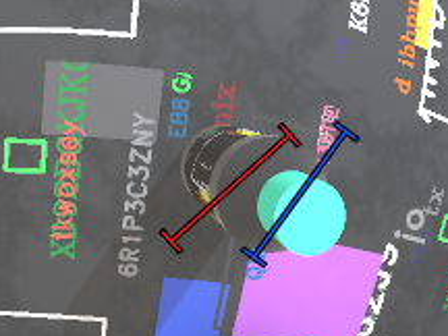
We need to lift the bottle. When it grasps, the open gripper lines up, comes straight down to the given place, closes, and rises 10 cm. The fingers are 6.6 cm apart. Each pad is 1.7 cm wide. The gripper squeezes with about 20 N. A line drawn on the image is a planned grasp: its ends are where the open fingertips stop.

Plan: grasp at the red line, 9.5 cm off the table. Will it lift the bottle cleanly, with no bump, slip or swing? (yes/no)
no
